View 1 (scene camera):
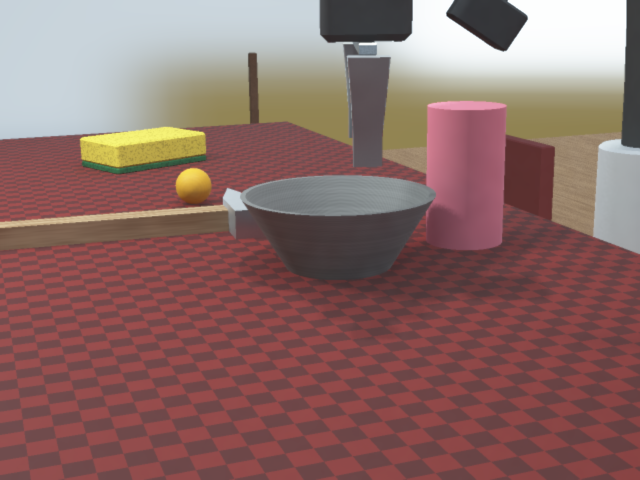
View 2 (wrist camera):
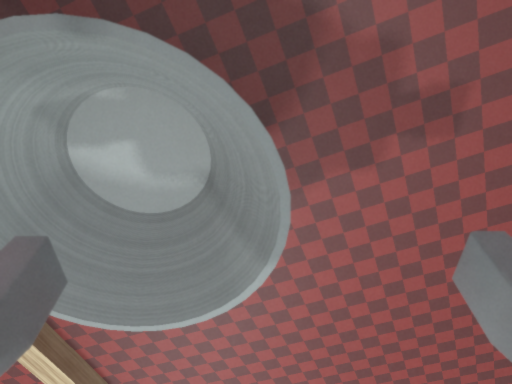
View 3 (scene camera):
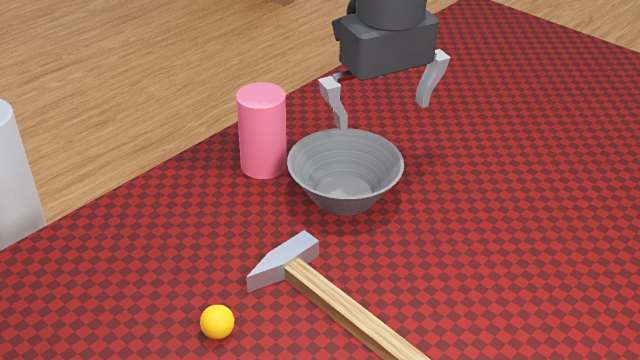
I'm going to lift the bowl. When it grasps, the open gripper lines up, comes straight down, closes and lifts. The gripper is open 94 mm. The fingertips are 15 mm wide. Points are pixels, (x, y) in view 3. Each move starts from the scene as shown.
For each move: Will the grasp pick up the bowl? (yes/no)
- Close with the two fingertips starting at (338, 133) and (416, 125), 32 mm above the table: no
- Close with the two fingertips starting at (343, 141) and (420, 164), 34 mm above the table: no
